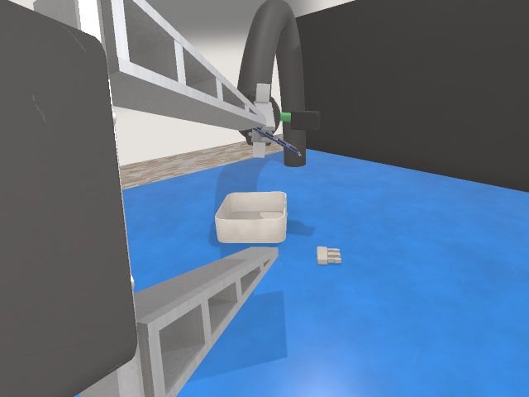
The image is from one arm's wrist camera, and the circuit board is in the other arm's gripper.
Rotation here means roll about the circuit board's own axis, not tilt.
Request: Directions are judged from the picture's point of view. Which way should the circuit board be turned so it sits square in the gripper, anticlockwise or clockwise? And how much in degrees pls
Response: Anticlockwise, 25°
